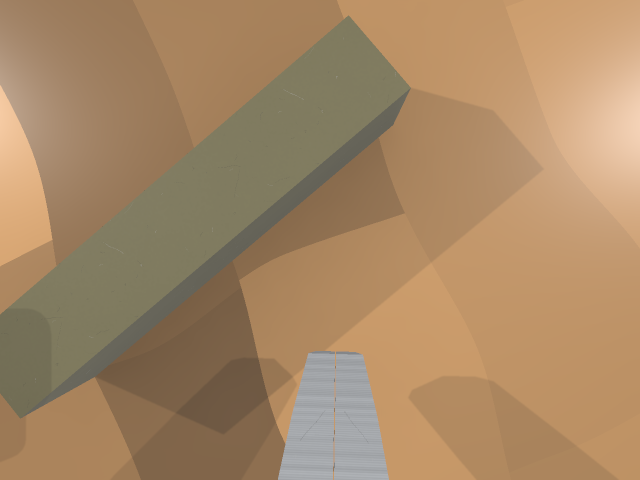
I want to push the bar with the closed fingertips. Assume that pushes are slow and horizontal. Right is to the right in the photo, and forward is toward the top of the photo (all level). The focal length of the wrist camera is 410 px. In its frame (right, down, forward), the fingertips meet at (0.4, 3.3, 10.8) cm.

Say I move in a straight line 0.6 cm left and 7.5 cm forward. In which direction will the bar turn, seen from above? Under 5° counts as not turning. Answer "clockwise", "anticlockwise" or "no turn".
anticlockwise

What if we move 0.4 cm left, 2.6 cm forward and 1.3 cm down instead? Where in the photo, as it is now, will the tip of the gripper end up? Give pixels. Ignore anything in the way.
(322, 263)
